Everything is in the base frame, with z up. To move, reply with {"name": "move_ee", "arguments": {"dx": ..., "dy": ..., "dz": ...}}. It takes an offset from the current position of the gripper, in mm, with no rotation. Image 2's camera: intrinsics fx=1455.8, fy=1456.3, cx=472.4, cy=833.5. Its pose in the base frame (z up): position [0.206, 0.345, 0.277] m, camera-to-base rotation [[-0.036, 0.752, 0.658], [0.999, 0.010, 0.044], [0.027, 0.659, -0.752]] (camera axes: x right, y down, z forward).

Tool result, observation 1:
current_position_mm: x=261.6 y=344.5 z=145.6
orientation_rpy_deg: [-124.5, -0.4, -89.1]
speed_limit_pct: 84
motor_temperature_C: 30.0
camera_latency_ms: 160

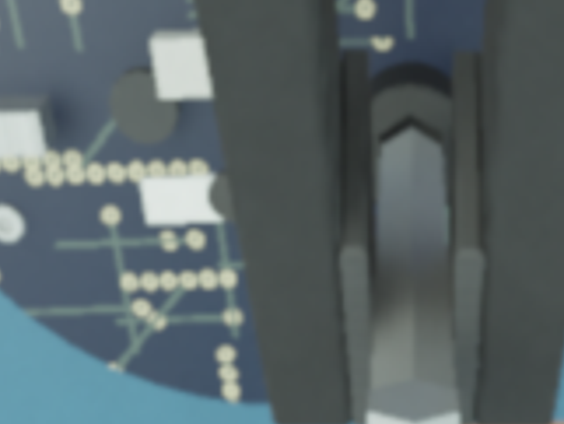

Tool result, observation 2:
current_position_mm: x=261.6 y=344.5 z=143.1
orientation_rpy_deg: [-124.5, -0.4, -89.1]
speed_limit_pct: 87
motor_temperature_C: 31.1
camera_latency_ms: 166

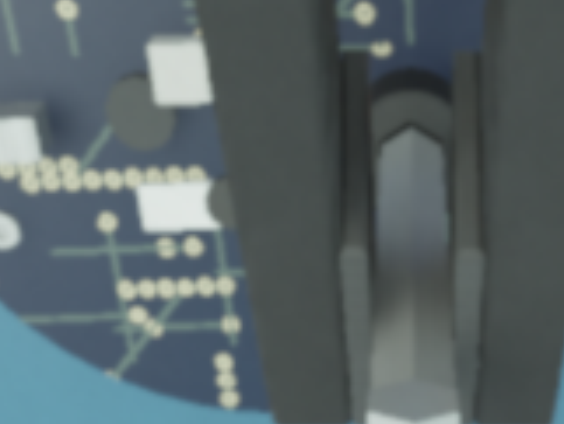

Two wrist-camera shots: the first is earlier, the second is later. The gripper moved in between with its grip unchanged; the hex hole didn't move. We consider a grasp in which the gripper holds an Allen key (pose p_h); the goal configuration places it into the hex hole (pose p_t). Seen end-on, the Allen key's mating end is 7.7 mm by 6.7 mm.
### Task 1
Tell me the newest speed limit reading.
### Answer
87%
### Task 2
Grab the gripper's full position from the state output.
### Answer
x=261.6 y=344.5 z=143.1
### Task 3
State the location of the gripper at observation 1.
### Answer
x=261.6 y=344.5 z=145.6
